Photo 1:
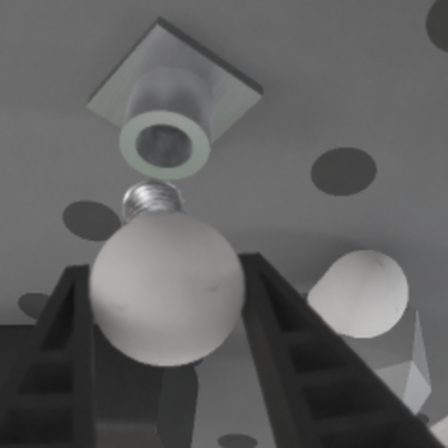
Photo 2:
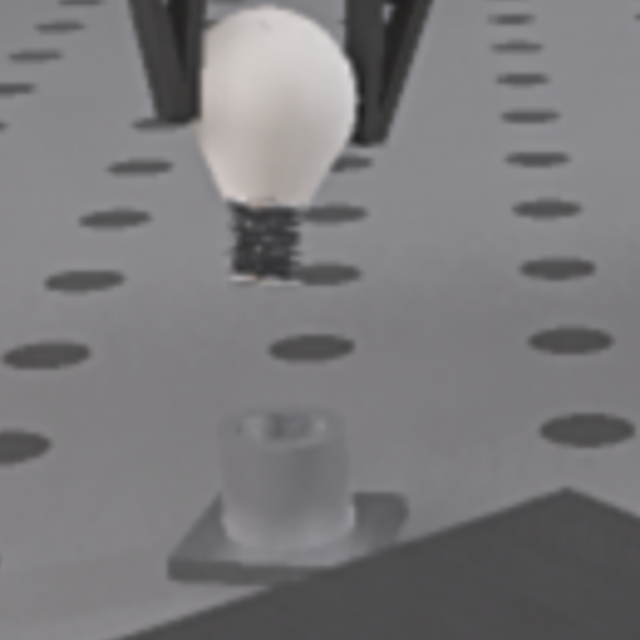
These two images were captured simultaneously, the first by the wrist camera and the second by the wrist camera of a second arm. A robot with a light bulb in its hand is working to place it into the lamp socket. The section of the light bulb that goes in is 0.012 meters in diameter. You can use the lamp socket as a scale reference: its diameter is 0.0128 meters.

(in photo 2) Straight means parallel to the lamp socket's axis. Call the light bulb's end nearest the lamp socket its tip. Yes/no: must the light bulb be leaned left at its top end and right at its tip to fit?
yes
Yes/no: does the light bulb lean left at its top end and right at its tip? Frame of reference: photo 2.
no
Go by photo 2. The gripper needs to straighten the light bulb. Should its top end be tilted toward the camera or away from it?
toward
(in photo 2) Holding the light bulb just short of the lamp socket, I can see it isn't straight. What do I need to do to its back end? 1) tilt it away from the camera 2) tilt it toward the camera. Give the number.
2
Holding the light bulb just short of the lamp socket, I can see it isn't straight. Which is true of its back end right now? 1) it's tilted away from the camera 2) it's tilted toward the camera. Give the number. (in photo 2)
1
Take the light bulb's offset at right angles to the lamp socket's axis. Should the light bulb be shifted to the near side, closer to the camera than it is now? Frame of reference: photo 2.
Yes
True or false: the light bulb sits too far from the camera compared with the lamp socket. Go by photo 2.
True
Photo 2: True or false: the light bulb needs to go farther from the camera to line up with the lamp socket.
False
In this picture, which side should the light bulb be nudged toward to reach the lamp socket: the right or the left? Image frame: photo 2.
It should be nudged toward the right.
